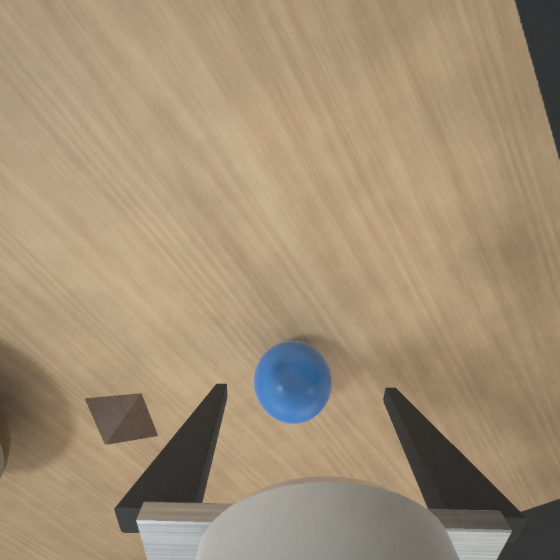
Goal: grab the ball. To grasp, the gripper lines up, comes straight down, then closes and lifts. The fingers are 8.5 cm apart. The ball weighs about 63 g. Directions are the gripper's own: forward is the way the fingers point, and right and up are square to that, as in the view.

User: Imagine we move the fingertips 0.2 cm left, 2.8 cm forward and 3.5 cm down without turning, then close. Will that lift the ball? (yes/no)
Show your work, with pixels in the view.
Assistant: Open fingertips: (234, 399) and (358, 403)
Their height above the table: 5.2 cm
Way in: clear.
The fingers overlap it by 0.7 cm from their tips.
They meet a corner or a slope.
That's too steep for friction to hold.
Answer: no

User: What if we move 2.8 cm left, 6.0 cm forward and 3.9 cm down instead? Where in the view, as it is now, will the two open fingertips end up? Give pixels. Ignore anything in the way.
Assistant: (208, 371) and (315, 374)

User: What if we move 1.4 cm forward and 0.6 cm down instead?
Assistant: (232, 380) and (374, 383)

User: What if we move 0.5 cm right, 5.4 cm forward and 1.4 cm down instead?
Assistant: (248, 351) and (362, 353)

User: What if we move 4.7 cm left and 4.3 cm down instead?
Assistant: (152, 443) and (294, 447)

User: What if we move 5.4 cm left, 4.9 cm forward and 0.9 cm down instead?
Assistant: (164, 348) and (283, 350)

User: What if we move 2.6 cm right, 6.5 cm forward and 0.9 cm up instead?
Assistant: (278, 317) and (392, 320)

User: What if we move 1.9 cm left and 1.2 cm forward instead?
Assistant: (197, 374) and (343, 377)
